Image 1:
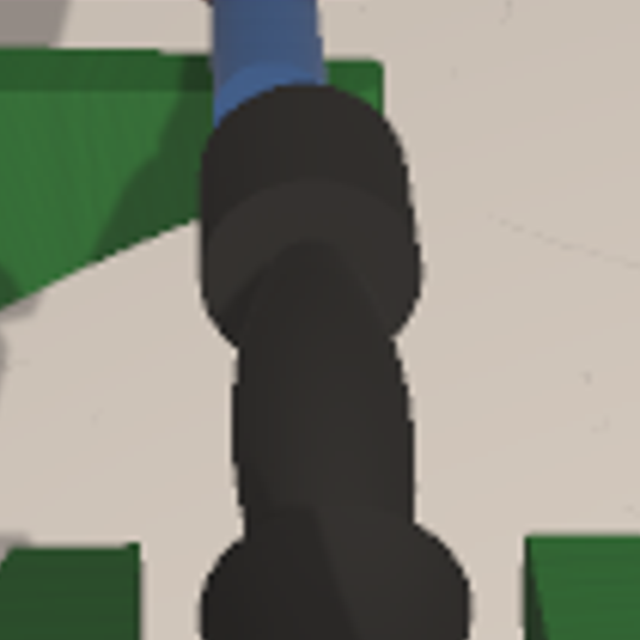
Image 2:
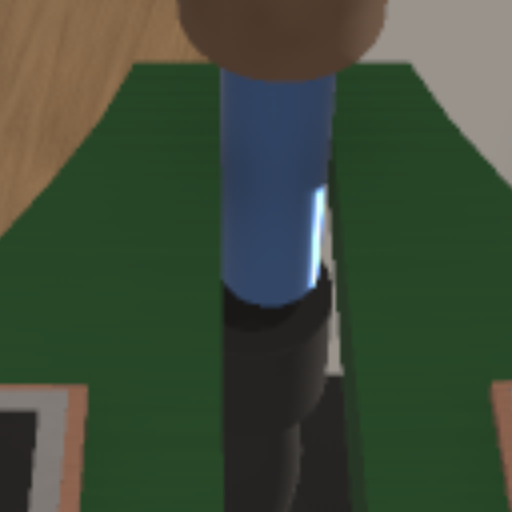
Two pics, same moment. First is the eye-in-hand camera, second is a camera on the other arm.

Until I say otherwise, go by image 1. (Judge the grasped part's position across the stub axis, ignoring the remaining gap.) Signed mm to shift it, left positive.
1.7 mm

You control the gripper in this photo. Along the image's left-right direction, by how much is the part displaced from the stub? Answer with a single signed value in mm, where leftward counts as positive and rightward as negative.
-1.7 mm

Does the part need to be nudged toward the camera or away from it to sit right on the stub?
Toward it

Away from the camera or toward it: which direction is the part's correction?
Toward the camera.

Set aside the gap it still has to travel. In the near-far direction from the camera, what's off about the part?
It's too far from the camera.
